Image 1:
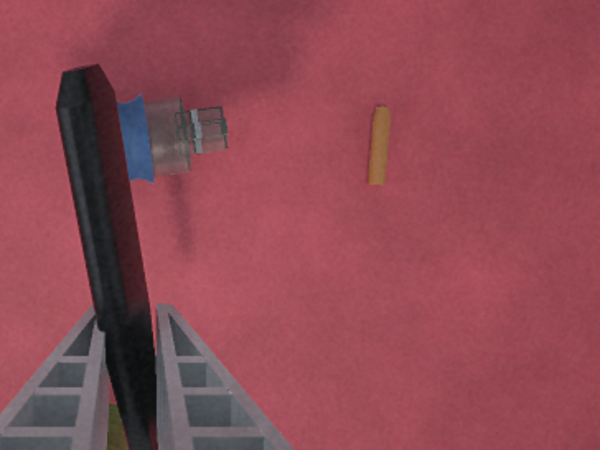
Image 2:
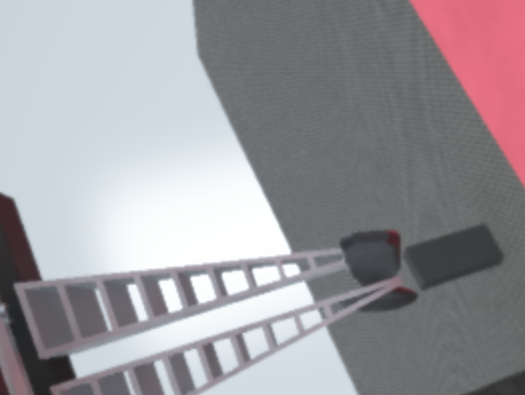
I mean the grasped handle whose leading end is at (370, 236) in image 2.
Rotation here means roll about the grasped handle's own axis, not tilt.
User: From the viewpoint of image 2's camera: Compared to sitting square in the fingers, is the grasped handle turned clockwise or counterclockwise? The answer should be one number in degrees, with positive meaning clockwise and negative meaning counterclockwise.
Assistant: 14
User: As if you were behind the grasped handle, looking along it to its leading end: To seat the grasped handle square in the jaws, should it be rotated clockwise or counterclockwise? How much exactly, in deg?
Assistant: Clockwise, 14°
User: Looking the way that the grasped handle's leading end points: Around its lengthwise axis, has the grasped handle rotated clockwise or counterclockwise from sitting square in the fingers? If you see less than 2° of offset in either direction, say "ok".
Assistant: Counterclockwise
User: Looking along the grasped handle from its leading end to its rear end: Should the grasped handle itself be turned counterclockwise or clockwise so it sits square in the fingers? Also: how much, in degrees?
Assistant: Counterclockwise, 14°
